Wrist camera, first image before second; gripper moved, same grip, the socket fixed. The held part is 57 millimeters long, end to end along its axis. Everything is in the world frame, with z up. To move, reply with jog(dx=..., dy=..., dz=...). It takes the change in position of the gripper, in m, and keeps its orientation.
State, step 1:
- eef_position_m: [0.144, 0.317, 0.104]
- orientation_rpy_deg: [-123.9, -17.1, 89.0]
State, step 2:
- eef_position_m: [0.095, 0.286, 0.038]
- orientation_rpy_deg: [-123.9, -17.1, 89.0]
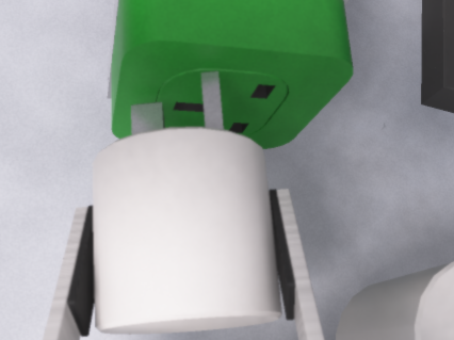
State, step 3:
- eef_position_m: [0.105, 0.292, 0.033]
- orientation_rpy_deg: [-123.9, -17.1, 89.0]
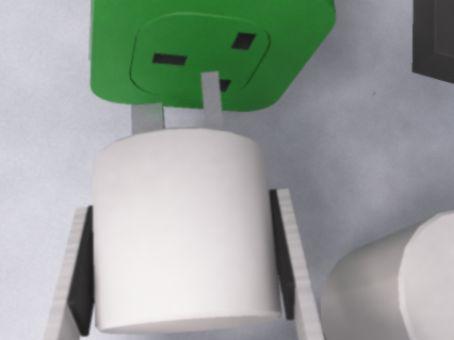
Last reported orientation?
[-123.9, -17.1, 89.0]
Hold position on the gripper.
jog(dx=0.000, dy=0.000, dz=0.000)
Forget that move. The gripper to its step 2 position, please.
jog(dx=-0.010, dy=-0.006, dz=0.005)
